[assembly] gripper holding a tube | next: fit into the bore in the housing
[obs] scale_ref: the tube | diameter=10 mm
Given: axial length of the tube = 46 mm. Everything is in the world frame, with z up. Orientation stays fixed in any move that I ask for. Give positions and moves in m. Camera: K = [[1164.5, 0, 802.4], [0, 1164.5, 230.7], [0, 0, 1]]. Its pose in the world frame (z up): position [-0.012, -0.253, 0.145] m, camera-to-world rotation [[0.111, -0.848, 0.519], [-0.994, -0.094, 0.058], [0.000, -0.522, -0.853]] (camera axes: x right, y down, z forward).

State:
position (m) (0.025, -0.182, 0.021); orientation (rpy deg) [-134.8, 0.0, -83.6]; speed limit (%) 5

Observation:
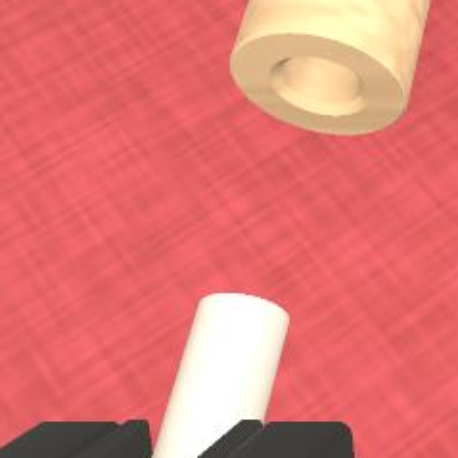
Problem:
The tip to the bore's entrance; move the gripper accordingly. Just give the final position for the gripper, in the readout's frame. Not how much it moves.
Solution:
(0.061, -0.178, 0.018)

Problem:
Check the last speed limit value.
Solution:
5%
